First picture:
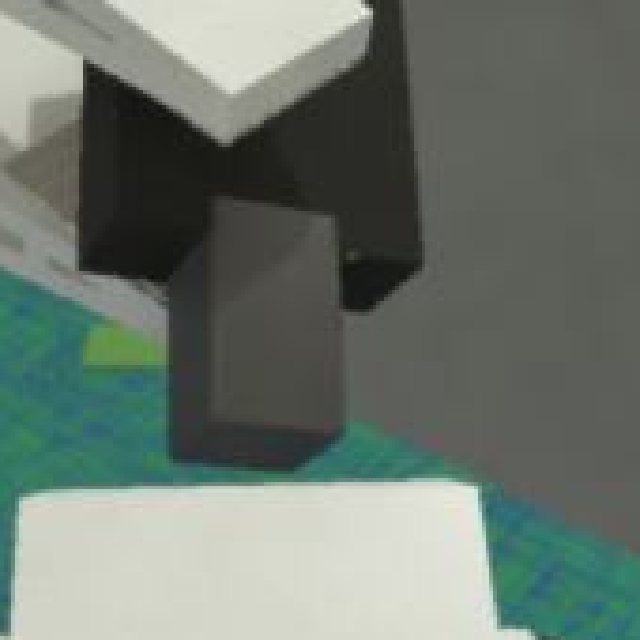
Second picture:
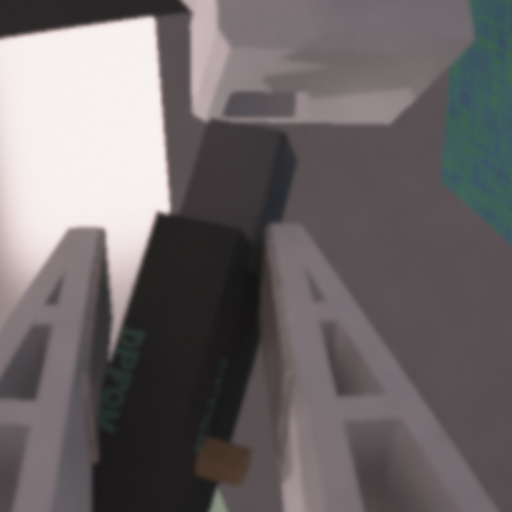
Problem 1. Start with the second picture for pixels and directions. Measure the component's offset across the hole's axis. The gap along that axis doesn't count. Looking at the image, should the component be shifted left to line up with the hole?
No

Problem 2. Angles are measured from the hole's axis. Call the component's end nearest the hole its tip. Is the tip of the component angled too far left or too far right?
Too far right

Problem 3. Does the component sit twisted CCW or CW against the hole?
It sits twisted 22° CCW.

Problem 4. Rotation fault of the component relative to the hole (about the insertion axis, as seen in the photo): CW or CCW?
CCW

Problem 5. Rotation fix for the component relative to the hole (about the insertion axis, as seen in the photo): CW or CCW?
CW

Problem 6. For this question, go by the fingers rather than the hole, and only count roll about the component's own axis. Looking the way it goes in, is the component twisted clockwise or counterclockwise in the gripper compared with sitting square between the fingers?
It's twisted counterclockwise in the gripper.

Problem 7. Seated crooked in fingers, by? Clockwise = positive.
-17°

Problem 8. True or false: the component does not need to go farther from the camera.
False

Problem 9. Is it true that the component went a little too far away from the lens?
No

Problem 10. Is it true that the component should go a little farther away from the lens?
Yes

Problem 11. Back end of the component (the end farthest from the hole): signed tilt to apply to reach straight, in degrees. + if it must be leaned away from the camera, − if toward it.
3°

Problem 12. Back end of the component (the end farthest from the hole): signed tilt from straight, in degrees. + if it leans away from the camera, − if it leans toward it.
-3°

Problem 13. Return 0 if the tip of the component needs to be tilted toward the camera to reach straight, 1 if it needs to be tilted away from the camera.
0
